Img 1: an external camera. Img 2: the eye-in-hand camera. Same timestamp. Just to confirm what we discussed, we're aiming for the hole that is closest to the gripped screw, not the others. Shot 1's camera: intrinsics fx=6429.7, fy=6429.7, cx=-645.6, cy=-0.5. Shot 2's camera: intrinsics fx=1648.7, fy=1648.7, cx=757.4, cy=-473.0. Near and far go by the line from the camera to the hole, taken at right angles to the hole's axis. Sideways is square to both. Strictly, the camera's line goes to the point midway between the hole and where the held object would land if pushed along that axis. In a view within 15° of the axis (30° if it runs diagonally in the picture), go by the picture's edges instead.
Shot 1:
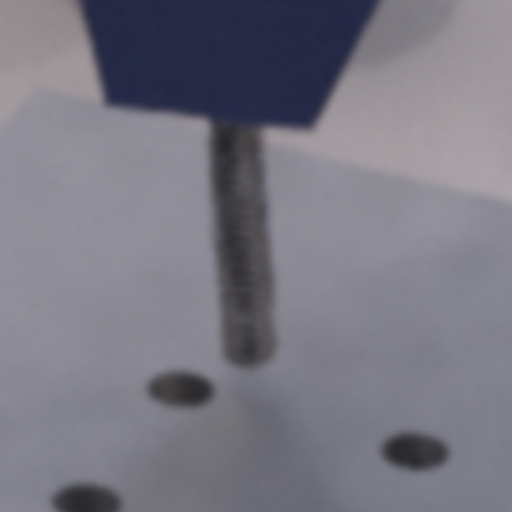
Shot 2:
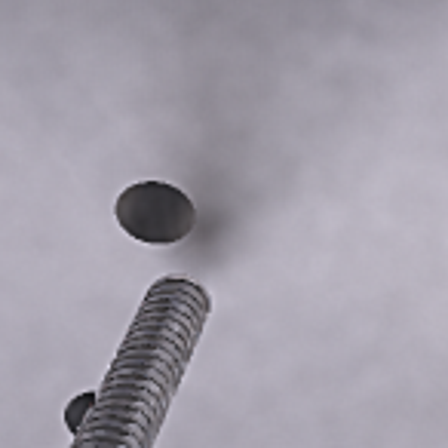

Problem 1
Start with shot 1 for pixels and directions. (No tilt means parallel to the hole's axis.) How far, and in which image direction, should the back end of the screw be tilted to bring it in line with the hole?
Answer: 6° to the right

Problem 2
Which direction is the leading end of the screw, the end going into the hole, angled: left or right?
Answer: right

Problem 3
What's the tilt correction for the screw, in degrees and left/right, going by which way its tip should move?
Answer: 6° left

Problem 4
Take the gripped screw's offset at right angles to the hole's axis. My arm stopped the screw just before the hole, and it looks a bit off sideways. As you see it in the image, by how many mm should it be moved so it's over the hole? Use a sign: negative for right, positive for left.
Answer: +5 mm

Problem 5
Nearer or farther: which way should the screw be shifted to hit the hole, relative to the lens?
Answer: Nearer

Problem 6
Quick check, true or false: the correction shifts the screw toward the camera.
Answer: True
